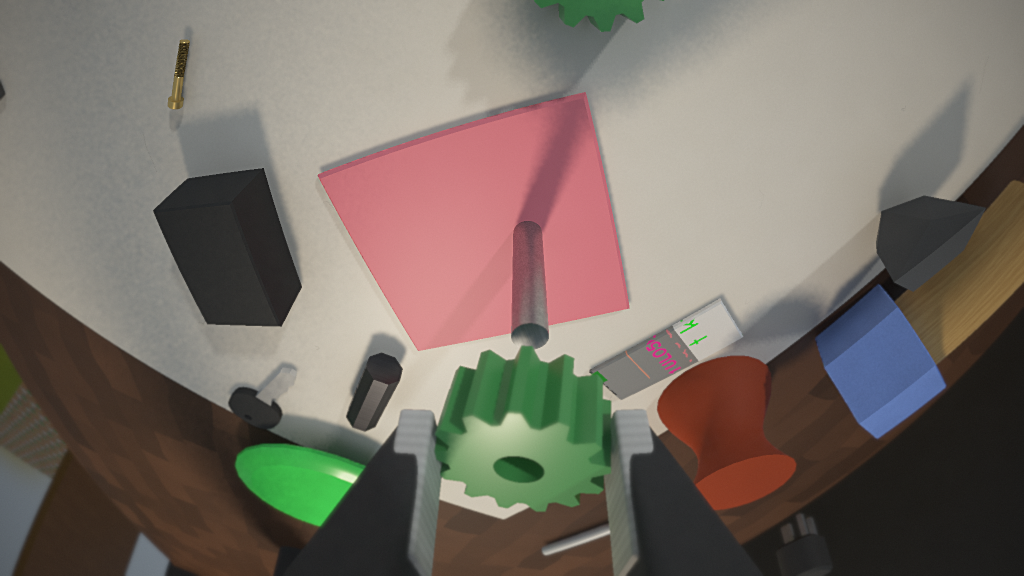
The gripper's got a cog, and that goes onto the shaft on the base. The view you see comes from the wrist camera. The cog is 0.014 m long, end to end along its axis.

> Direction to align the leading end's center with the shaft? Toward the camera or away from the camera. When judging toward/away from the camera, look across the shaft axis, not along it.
Toward
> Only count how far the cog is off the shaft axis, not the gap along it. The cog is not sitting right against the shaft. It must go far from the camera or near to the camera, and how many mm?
Near to the camera, by 3.3 mm.
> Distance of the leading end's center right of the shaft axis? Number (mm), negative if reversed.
-0.4
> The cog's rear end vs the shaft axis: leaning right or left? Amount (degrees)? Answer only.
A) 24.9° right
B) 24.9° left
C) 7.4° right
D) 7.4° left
D
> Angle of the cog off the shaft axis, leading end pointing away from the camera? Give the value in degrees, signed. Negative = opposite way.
3.6
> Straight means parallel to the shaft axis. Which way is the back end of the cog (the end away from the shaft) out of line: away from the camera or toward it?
Toward it
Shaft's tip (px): (530, 336)
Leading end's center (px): (529, 405)
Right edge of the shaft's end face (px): (549, 336)
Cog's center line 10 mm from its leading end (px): (522, 449)
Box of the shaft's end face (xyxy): [511, 323, 549, 349]
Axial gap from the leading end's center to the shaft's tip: 14.6 mm
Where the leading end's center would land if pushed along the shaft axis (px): (528, 348)
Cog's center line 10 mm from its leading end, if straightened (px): (529, 451)
